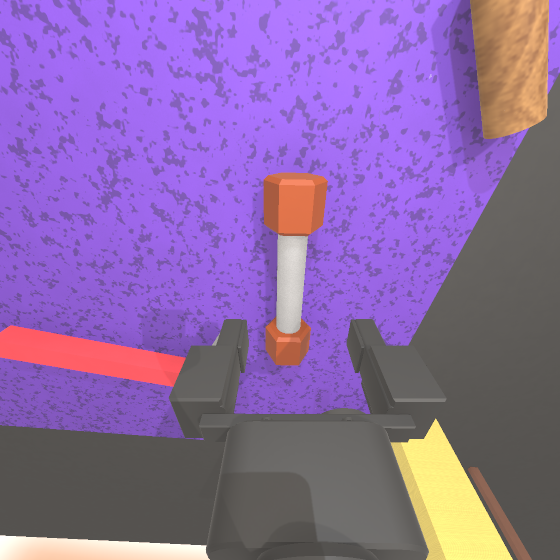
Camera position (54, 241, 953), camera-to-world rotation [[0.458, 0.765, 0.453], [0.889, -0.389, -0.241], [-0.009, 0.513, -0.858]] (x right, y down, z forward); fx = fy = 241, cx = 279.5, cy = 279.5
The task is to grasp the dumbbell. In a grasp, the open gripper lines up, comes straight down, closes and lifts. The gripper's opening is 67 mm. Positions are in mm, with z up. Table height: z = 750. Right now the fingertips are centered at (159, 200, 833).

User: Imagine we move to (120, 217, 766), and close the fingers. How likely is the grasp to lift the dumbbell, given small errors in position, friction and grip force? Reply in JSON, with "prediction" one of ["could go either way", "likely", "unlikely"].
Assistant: {"prediction": "could go either way"}

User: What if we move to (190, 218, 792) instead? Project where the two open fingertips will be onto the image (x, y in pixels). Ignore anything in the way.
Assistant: (290, 315) and (369, 315)

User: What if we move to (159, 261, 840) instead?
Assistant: (336, 305) and (451, 304)

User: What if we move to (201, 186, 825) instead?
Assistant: (261, 367) and (346, 367)

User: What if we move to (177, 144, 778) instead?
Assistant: (215, 324) and (285, 324)

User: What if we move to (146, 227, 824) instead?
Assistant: (275, 294) and (379, 294)

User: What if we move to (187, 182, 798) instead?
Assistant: (252, 332) and (330, 332)

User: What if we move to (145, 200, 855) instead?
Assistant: (230, 342) and (349, 342)

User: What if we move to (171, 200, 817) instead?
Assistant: (258, 327) and (348, 327)
